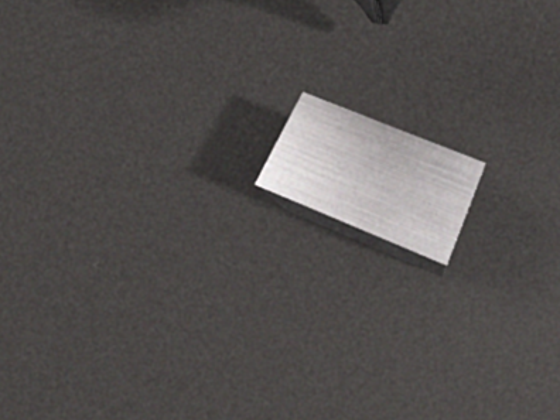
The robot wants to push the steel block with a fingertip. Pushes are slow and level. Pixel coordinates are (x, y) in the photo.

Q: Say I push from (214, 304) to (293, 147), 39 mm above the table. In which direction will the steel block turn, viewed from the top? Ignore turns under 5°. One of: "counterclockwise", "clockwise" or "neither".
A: clockwise
